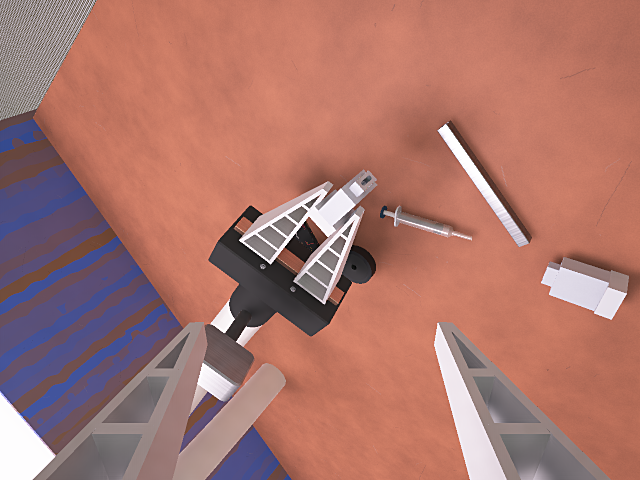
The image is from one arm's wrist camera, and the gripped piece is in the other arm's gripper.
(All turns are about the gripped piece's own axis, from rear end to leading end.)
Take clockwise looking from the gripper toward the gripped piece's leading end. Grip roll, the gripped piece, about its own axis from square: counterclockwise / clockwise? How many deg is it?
counterclockwise, 10°
